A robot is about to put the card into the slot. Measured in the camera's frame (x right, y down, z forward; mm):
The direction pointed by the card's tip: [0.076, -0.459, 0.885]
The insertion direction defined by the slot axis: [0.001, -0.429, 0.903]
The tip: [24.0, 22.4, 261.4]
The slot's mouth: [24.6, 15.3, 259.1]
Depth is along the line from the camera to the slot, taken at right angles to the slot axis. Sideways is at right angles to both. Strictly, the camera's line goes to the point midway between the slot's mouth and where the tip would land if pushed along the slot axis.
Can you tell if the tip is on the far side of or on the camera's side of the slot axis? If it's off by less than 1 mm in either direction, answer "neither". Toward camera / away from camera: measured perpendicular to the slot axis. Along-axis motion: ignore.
Far side
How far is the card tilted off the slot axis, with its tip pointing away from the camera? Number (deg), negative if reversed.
-1
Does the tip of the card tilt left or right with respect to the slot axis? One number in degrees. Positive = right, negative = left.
5
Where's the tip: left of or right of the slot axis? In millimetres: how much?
Left, 2 mm
